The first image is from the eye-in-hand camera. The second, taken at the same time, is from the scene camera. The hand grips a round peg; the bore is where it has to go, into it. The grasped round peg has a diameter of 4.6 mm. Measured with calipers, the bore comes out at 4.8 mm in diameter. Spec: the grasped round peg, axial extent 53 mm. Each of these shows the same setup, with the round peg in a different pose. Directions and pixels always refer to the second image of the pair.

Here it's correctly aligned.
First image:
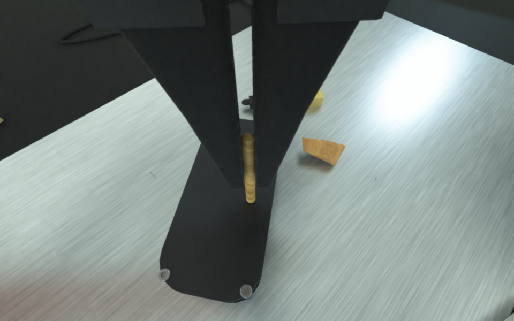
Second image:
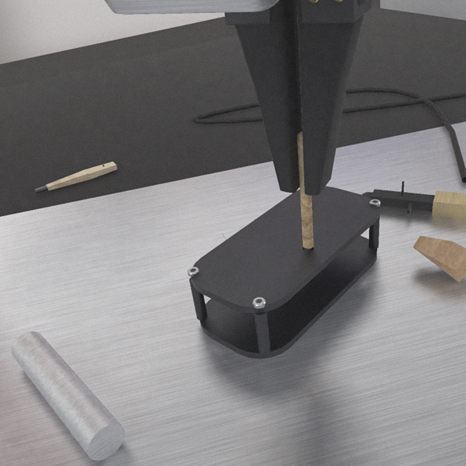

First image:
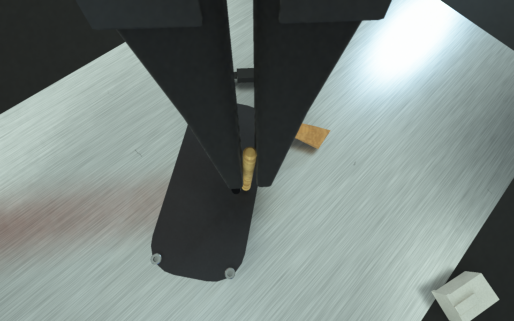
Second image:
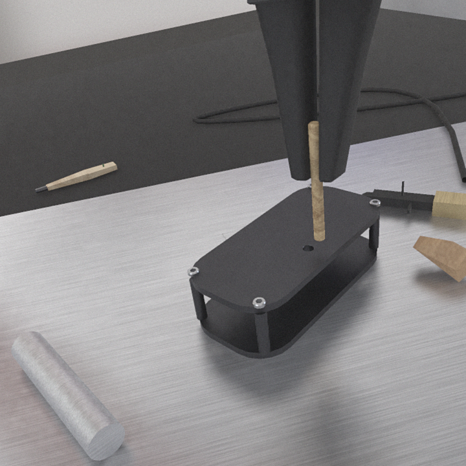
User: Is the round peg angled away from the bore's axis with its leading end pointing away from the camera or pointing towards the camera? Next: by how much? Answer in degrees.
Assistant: Away, 1°
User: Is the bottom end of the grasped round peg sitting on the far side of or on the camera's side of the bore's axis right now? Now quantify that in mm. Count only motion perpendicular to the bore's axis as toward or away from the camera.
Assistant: Camera's side, 1.8 mm
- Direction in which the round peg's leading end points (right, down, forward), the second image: [0.13, 0.83, 0.54]

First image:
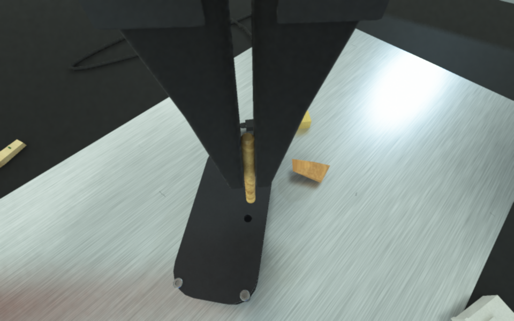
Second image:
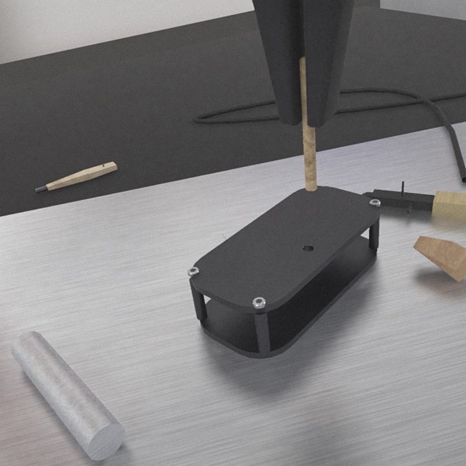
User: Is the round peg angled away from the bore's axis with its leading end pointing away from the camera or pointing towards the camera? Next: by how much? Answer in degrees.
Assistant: 0°
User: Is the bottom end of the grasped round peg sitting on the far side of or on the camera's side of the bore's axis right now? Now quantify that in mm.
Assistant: Camera's side, 0.9 mm
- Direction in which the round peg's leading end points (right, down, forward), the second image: [0.12, 0.84, 0.53]
